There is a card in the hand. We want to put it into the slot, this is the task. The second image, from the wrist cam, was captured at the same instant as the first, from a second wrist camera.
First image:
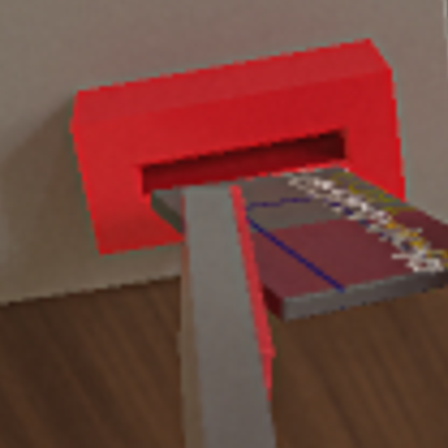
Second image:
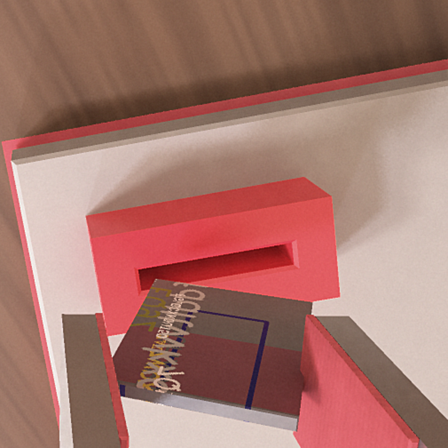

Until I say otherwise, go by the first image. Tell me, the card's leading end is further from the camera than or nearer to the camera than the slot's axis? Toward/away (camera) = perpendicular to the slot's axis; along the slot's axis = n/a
nearer
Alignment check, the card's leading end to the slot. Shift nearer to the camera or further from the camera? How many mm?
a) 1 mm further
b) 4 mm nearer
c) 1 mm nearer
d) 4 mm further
a
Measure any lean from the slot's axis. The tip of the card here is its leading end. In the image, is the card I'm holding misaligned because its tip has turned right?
No
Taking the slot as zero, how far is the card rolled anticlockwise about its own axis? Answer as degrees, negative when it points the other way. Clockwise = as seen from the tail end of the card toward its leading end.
-11
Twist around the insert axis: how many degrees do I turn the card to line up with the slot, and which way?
11°, counterclockwise
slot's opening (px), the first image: (243, 165)
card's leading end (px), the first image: (247, 186)
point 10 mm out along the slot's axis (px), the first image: (250, 197)
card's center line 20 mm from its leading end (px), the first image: (334, 244)
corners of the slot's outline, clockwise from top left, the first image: (137, 168), (343, 131), (347, 161), (143, 197)
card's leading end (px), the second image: (231, 295)
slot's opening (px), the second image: (216, 268)
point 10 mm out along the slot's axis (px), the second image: (230, 290)
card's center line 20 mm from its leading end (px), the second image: (210, 357)
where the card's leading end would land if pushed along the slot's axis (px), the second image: (218, 274)
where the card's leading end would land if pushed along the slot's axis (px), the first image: (240, 156)
